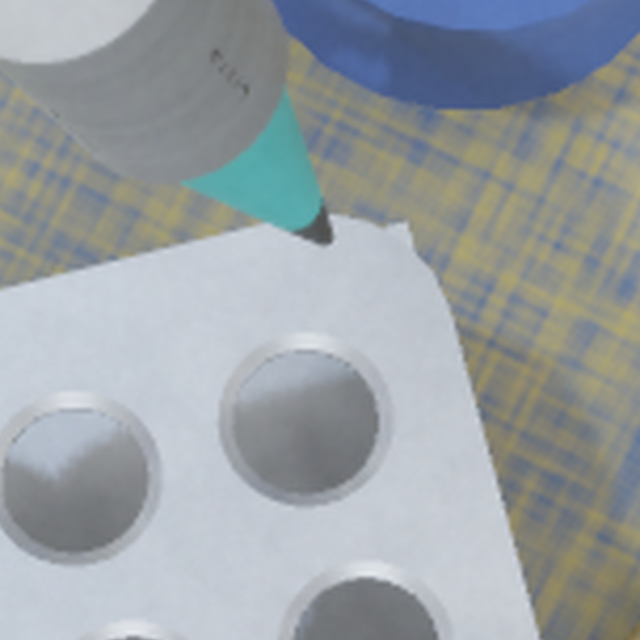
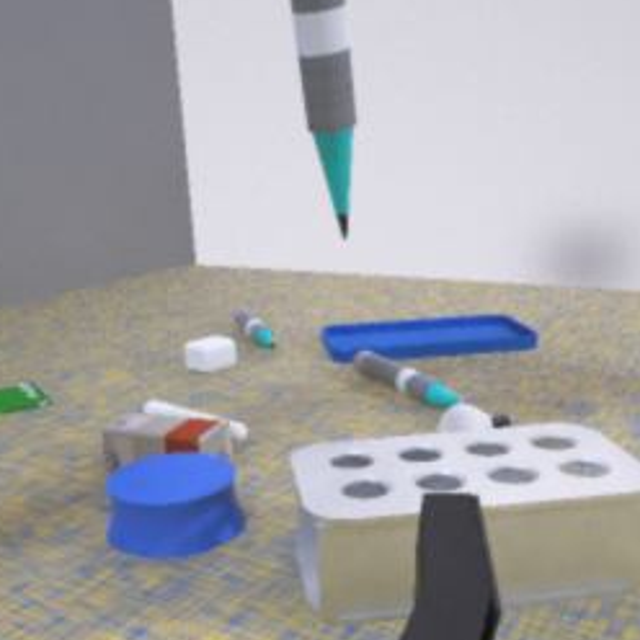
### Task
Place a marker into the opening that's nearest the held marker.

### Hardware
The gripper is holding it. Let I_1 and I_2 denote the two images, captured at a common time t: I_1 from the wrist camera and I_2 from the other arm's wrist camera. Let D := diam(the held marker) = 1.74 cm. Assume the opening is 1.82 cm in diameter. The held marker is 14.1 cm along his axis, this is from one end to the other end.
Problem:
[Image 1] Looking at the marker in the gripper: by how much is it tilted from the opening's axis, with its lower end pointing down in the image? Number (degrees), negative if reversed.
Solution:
+4
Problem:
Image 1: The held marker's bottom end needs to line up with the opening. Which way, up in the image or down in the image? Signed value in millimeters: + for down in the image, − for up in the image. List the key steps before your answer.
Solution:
Lower end at (324, 237), opening at (305, 419)
Gap along the axis ≈ 89.8 mm
Pushed straight in, it lands at (312, 417)
Its miss has a component of 2.5 px up in the image
Scale that way ≈ 7.98 px/mm
Offset = 2.5 / 7.98 = 0.3 mm
Answer: +0.3
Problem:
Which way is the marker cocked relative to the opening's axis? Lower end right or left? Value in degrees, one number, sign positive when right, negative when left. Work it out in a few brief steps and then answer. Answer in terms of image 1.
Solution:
Lower end at (324, 237)
50 mm back along its center line: (134, 25)
If it were straight, that would be at (336, 58)
The difference has a component of 202.8 px left
At about 14.37 px/mm, that's 202.8 / 14.37 = 14.1 mm
Its top leans asin(14.1 / 50) = 16° that way, so its lower end points right
Answer: +16
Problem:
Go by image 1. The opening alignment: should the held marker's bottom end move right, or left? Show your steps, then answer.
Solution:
Lower end at (324, 237), opening at (305, 419)
Gap along the axis ≈ 89.8 mm
Pushed straight in, it lands at (312, 417)
Its miss has a component of 7.0 px right
Scale that way ≈ 8.11 px/mm
Offset = 7.0 / 8.11 = 0.9 mm
Answer: left
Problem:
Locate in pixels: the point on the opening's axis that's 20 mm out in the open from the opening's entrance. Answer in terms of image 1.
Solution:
(307, 389)
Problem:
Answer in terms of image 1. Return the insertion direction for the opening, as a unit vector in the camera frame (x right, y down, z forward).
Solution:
[0.00, 0.14, 0.99]
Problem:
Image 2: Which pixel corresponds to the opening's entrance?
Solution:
(351, 458)
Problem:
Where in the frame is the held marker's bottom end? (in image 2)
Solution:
(345, 238)
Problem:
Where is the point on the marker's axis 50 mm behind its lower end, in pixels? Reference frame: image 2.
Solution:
(329, 98)
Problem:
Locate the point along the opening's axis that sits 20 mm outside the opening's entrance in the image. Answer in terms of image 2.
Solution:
(350, 413)
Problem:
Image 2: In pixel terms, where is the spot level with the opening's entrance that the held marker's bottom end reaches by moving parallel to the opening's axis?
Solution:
(350, 457)
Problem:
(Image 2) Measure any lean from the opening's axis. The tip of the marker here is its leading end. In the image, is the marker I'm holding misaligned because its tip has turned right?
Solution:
Yes
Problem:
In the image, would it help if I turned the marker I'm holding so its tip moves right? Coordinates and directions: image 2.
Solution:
No
